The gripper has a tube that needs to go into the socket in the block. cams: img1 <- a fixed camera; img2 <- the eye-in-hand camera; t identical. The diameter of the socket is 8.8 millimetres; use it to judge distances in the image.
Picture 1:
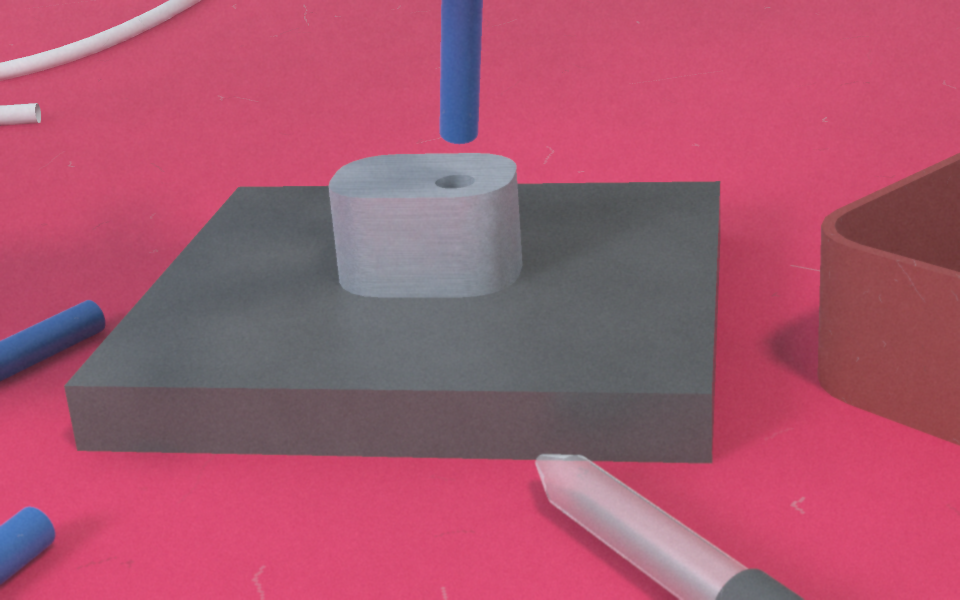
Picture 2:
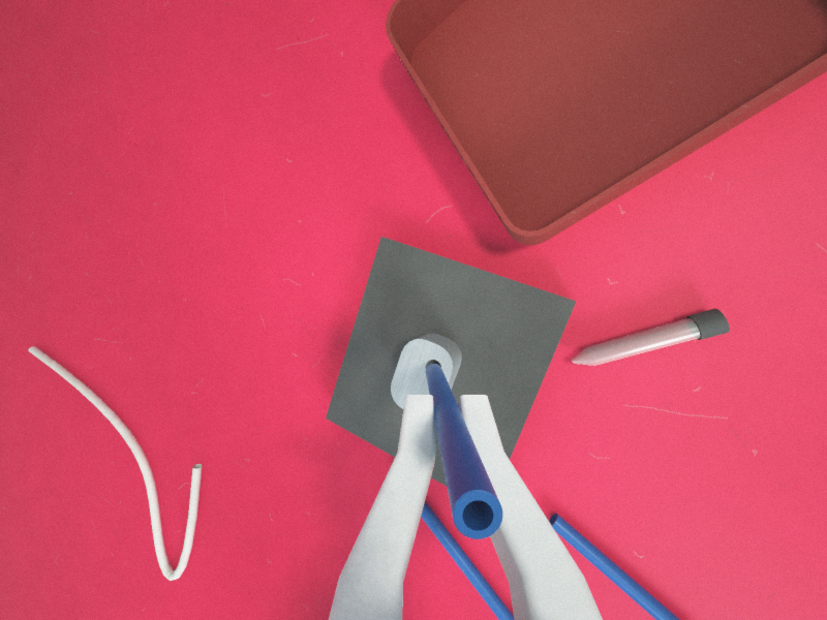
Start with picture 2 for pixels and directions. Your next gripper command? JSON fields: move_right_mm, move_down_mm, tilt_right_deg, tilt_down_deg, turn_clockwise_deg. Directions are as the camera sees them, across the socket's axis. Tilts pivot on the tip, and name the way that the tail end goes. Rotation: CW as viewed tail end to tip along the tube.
{"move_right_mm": -3.8, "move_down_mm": 1.1, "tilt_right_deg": -20, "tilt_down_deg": 2, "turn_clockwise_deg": 0}
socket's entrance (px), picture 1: (455, 181)
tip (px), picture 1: (458, 132)
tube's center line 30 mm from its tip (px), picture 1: (461, 10)
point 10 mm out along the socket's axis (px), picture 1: (451, 137)
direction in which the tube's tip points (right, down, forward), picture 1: [-0.03, 0.73, 0.68]
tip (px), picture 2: (434, 372)
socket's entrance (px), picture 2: (433, 367)
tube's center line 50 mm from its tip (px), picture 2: (444, 405)
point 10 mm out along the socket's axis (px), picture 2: (427, 372)
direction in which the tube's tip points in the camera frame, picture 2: [0.00, -0.02, 1.00]
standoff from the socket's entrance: 12 mm
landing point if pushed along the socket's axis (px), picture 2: (440, 366)
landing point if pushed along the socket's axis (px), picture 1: (463, 186)
